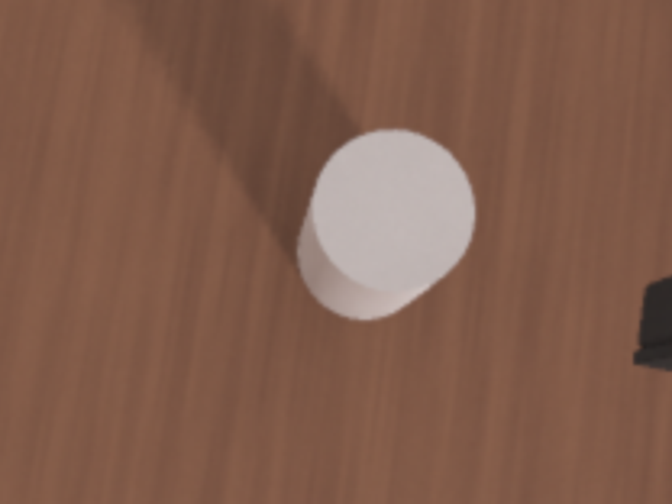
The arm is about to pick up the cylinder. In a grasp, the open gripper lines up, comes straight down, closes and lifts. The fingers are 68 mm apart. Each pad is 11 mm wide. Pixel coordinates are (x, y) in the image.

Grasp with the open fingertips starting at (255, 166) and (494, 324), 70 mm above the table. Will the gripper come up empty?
No.
